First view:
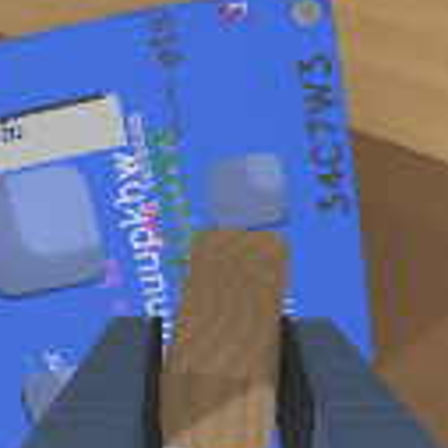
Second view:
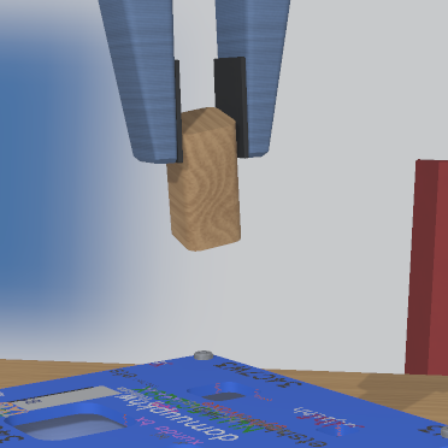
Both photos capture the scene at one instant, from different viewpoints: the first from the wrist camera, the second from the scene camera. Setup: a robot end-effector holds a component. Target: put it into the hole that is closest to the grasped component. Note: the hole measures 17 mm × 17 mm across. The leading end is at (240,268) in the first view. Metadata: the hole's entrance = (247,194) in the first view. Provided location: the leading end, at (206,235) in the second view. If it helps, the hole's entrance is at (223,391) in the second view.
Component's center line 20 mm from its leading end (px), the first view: (227,349)
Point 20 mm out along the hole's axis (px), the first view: (254,220)
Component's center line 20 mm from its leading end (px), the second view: (201,167)
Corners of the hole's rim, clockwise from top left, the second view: (181,390), (231,380), (266,392), (215,402)
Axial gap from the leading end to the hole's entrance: 44 mm
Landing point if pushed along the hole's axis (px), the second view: (212,393)
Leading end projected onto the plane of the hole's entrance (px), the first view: (229,198)
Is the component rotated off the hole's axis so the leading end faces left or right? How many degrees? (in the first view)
12° right
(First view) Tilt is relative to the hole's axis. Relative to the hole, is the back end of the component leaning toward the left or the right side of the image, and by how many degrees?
Toward the left side, 12 degrees
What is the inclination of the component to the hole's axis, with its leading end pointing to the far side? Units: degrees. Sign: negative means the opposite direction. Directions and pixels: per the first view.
-15
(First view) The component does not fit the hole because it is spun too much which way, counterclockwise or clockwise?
clockwise
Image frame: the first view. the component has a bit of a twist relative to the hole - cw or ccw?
cw
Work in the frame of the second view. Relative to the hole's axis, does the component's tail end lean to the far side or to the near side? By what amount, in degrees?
19° to the near side
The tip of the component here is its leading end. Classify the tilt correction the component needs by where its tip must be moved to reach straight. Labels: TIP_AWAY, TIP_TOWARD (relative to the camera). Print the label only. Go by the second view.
TIP_TOWARD
